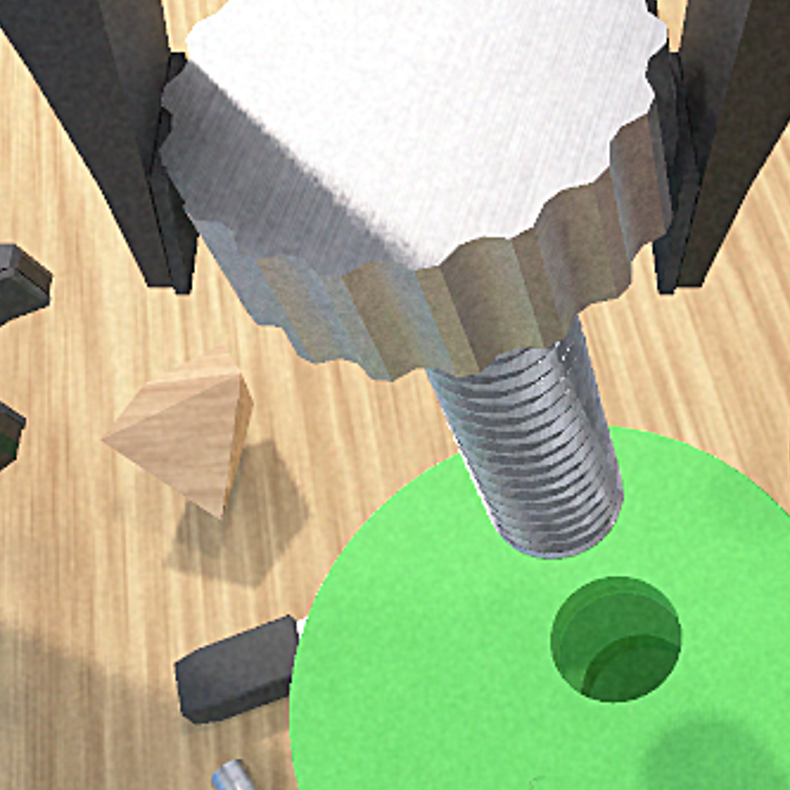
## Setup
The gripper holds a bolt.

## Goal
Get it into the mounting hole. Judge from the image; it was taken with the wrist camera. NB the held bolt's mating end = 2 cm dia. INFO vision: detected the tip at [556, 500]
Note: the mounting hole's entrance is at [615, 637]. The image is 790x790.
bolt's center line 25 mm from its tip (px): [525, 412]
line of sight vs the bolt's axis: 29°
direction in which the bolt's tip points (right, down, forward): [0.24, 0.54, 0.81]

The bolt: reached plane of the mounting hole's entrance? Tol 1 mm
no
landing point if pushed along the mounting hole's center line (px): [598, 591]
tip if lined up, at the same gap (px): [574, 551]

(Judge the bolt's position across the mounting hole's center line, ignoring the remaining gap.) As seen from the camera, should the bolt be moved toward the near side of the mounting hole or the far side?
near

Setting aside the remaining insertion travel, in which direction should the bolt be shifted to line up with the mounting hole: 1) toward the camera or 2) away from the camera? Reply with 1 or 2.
1

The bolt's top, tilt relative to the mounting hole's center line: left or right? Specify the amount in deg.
3° right

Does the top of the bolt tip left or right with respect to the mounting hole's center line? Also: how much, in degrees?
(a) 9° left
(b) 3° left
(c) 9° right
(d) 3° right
d
